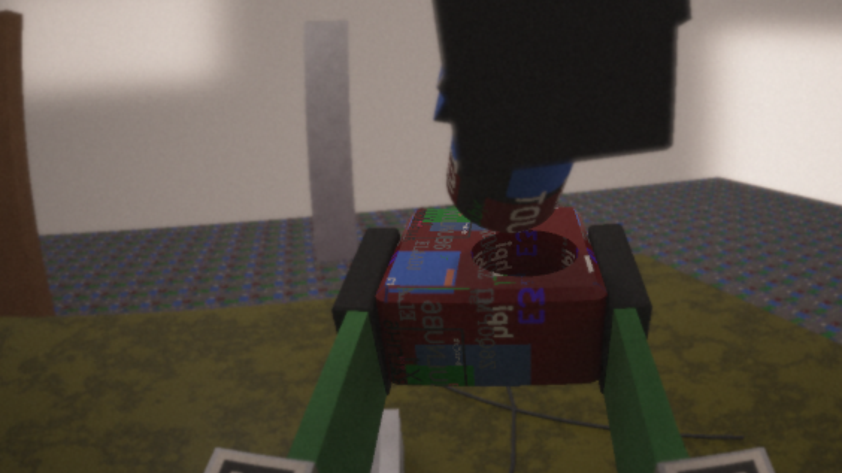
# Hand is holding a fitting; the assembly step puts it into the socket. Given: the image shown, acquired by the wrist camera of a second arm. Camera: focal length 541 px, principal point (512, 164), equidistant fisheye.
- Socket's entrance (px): (524, 251)
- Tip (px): (502, 188)
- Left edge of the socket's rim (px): (470, 251)
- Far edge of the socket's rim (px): (523, 230)
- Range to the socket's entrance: 12.7 cm
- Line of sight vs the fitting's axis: 40°
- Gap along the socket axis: 16.6 mm
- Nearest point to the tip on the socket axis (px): (524, 183)
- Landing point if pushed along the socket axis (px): (504, 256)

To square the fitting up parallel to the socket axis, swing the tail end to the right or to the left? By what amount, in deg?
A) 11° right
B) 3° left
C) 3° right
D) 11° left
D

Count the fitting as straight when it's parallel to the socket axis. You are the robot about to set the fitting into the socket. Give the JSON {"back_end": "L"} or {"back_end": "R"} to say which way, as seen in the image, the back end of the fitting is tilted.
{"back_end": "R"}

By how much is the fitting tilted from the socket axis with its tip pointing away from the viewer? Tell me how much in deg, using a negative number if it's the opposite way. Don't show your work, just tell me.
32

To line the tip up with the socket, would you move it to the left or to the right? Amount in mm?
4.8 mm right

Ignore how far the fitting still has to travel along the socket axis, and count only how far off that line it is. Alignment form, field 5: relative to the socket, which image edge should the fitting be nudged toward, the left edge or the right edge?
Right edge
